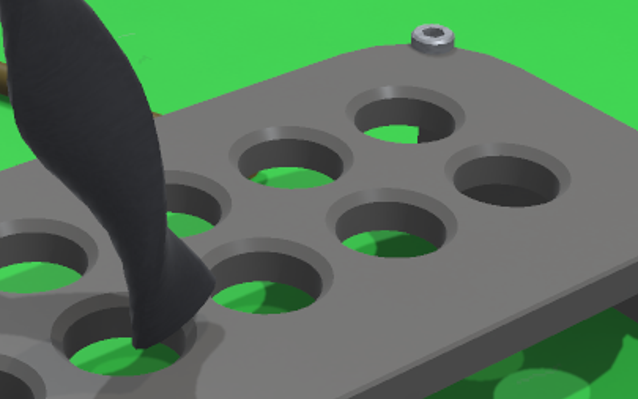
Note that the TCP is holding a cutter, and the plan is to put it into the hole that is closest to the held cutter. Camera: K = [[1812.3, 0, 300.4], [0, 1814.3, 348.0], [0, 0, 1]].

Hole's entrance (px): (124, 332)
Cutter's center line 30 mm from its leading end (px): (65, 75)
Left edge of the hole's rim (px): (61, 333)
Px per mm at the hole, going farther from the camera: 5.4
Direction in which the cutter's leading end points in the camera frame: [0.31, 0.74, 0.59]
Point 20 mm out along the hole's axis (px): (118, 169)
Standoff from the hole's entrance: 2.9 mm
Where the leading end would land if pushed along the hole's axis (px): (174, 333)
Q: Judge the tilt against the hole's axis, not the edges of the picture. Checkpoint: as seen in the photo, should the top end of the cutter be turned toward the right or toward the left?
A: right
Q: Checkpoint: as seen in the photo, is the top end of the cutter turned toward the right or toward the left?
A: left
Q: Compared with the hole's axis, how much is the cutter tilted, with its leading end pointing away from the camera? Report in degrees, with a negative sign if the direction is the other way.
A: 1
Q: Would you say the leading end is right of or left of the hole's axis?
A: Right
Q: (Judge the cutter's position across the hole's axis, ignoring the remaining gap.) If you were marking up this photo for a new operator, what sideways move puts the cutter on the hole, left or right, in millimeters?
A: Left, 5.4 mm
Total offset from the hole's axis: 5.4 mm
